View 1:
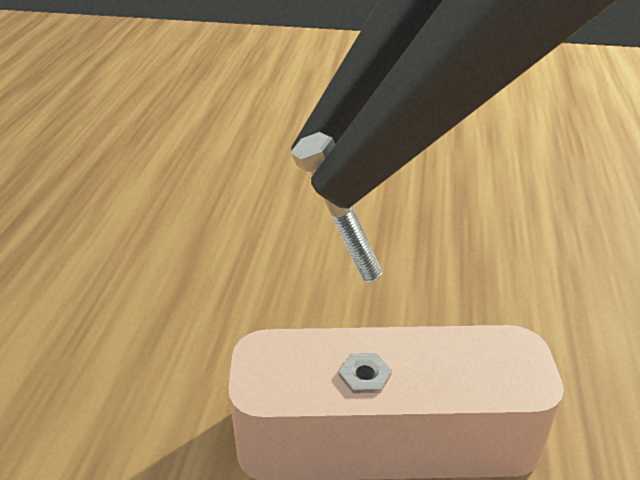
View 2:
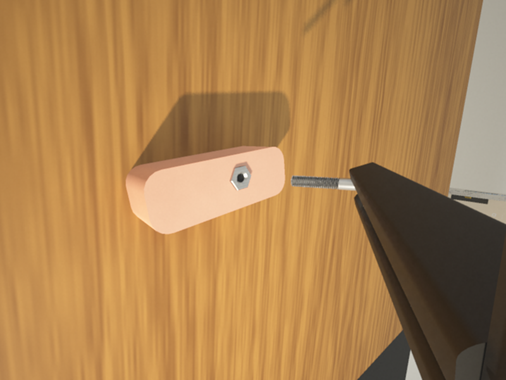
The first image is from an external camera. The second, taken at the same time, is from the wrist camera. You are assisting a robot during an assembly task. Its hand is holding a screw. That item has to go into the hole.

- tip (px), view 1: (372, 275)
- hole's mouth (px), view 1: (365, 369)
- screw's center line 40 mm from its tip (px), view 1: (316, 157)
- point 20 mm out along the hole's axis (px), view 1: (368, 325)
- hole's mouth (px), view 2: (242, 178)
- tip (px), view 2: (292, 180)
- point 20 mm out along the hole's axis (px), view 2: (262, 182)
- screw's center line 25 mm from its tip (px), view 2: (342, 183)
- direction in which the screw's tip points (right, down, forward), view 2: [-0.88, -0.08, 0.47]
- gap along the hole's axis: 43.1 mm
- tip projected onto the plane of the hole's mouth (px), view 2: (241, 172)
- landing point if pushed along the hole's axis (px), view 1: (365, 379)

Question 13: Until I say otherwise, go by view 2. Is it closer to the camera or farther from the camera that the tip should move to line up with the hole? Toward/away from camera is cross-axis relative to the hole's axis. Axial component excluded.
farther

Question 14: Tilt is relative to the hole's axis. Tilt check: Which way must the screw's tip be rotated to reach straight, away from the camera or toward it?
The tip must be rotated 21° away from the camera.

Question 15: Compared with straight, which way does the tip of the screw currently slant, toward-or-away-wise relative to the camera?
Toward the camera

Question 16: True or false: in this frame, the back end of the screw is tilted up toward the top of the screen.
True

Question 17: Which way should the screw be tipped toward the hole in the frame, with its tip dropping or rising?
rising
